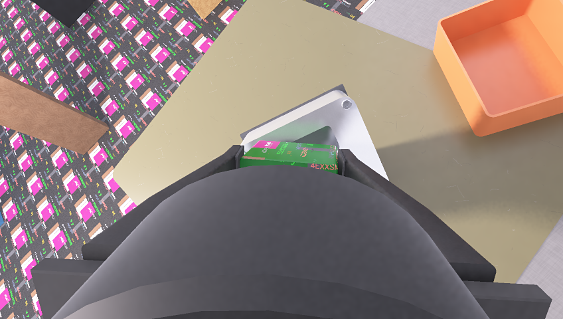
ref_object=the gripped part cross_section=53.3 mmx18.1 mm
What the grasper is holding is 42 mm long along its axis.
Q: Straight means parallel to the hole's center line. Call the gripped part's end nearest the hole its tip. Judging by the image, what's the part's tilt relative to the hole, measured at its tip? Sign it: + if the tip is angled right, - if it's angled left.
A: 6.6°
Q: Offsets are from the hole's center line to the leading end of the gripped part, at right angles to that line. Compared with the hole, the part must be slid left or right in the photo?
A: Right
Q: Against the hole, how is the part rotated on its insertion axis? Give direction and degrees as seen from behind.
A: Clockwise 28.2°
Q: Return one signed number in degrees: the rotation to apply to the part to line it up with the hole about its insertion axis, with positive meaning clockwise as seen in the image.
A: -28.2
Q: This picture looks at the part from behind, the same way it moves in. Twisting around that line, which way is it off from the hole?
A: Clockwise.
